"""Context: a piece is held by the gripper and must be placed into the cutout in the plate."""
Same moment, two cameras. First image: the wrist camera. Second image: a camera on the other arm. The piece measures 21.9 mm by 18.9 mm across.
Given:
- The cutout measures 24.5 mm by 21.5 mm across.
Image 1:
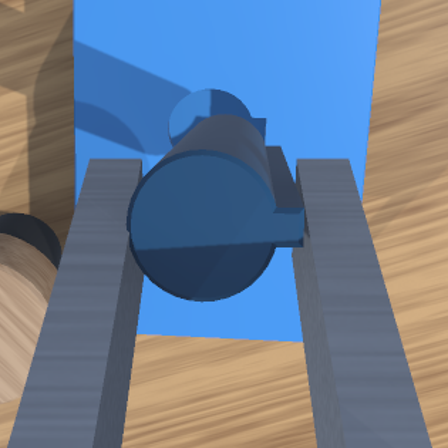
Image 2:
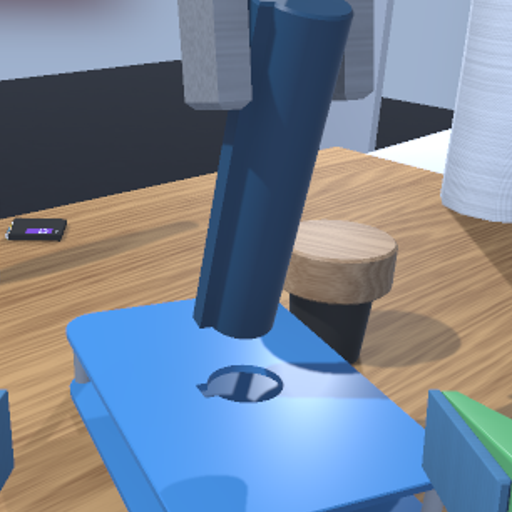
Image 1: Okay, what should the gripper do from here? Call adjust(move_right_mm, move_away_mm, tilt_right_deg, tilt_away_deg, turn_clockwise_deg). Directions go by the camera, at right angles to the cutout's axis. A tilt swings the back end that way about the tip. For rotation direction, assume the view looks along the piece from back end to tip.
adjust(-3.7, 1.2, 2, 14, 2)
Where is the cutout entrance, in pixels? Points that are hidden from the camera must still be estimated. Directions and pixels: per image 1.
(210, 130)
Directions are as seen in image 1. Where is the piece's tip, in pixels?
(224, 155)
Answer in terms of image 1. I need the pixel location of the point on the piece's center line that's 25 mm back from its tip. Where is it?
(220, 169)
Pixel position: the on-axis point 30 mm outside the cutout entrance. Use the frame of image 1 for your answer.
(206, 173)
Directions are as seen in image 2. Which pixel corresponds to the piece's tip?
(238, 318)
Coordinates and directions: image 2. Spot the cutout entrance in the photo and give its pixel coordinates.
(245, 383)
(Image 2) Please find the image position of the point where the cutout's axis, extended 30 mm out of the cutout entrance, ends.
(251, 284)
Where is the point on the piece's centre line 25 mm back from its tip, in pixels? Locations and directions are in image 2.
(256, 238)
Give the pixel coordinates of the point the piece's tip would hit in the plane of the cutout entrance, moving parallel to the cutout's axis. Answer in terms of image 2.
(235, 387)
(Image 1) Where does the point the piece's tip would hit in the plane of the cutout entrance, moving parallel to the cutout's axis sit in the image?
(225, 126)
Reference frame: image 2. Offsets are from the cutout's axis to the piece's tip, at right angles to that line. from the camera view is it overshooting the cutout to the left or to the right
to the left
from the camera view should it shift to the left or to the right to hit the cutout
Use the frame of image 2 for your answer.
to the right
